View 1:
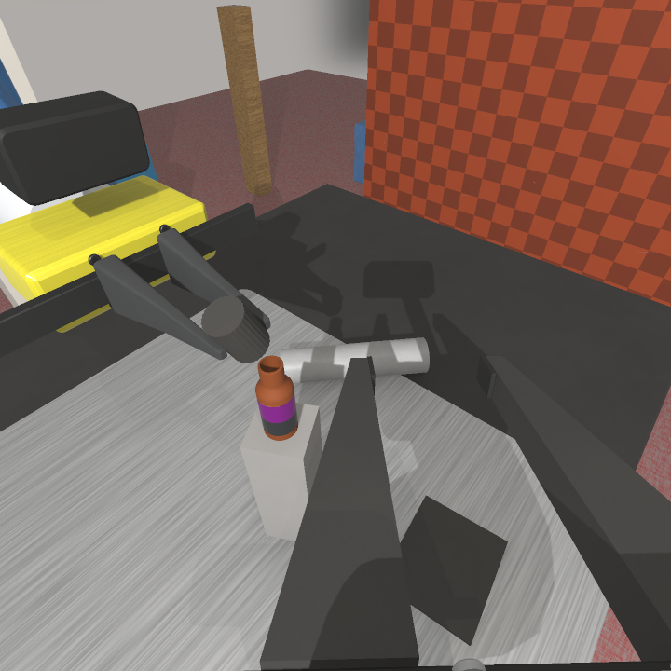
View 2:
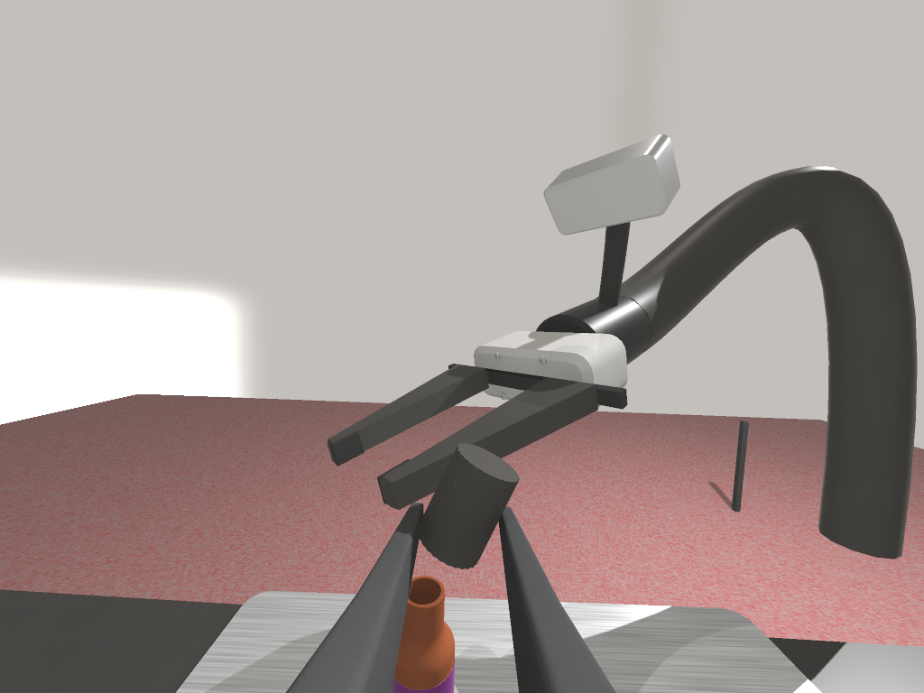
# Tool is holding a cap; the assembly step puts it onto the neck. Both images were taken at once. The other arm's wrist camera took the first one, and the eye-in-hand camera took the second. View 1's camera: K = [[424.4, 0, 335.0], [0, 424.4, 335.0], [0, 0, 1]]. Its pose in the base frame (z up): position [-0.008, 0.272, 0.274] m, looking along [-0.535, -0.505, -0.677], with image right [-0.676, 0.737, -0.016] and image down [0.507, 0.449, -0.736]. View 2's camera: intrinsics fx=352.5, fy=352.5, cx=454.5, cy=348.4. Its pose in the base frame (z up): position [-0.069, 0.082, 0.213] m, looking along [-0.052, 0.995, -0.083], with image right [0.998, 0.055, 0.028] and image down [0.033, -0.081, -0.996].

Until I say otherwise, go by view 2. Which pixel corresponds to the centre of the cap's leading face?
(448, 542)
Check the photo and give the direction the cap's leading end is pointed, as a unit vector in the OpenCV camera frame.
[-0.43, 0.90, 0.06]
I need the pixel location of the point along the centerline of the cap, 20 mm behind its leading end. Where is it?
(483, 470)
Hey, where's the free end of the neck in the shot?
(423, 590)
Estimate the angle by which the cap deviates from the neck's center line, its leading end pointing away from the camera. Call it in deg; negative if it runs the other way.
0
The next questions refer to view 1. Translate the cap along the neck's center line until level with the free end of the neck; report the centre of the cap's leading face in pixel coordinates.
(255, 369)
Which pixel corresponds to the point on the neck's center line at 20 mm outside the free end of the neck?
(264, 329)
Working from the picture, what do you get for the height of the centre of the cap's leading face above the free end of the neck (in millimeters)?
15 mm
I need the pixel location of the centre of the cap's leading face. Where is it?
(250, 344)
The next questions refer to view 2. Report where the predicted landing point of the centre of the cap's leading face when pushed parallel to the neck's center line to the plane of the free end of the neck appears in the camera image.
(446, 598)
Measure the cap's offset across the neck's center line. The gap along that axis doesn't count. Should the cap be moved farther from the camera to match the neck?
Yes
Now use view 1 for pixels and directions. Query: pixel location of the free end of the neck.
(270, 364)
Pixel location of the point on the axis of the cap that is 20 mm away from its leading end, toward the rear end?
(226, 319)
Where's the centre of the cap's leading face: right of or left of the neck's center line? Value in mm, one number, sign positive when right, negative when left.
-6
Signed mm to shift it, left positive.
-6 mm
